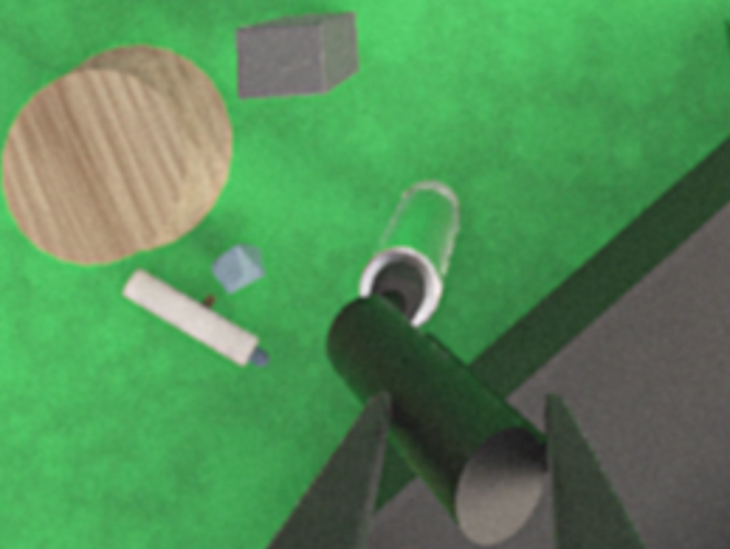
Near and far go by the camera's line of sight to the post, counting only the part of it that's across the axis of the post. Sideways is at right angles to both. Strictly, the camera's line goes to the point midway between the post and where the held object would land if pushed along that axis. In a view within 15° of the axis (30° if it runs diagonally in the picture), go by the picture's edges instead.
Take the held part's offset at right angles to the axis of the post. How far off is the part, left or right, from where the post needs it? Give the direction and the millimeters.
3.7 mm left
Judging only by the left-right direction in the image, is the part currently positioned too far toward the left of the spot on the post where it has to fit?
Yes
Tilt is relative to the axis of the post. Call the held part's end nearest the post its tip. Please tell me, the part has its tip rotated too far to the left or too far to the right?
Too far to the left.
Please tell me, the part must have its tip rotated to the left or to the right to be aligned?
To the right.
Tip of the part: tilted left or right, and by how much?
Left by 32.3°
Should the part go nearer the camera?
Yes
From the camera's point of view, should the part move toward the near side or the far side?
Toward the near side.
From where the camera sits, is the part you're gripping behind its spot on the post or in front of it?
Behind
